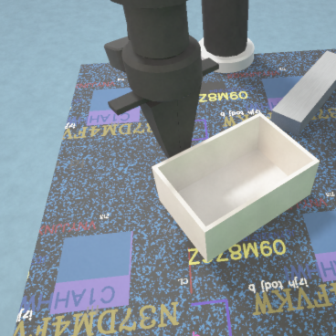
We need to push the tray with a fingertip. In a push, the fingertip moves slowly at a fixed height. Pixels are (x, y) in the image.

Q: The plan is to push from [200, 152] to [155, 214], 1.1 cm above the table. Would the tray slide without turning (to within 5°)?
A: No.
